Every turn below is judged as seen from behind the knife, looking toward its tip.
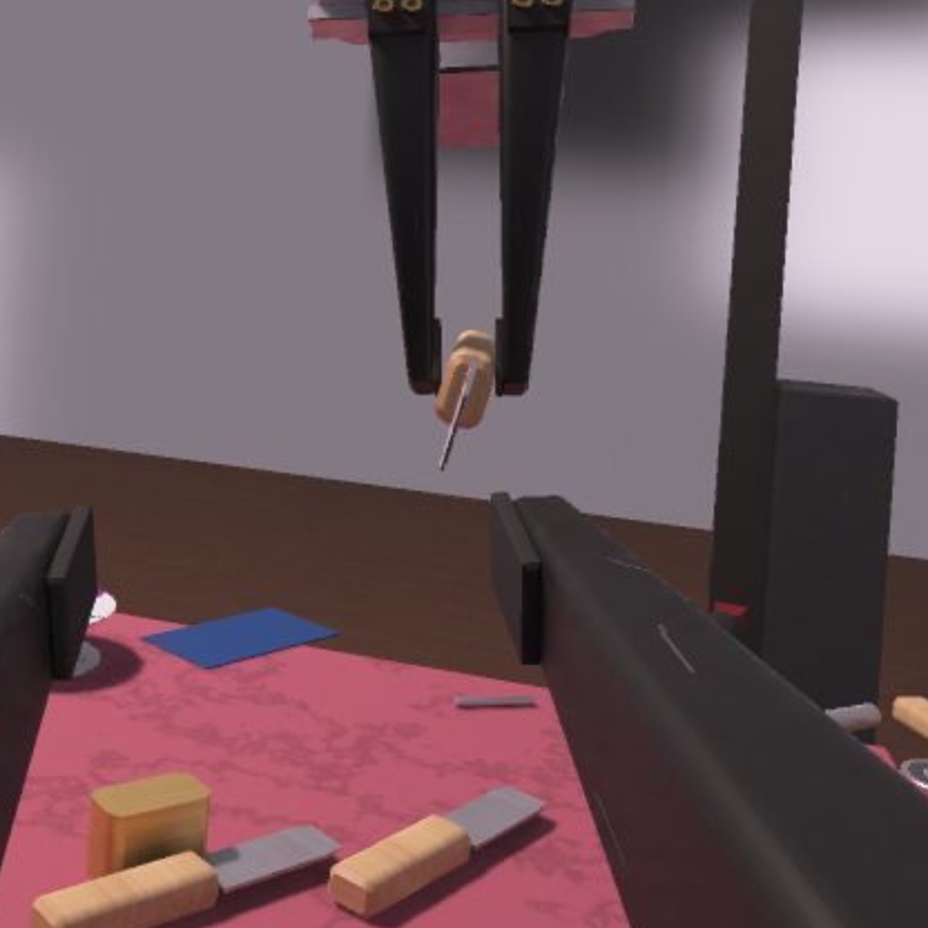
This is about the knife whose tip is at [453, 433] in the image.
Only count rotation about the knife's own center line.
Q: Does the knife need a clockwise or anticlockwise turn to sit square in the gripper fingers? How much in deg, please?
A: clockwise, 18°
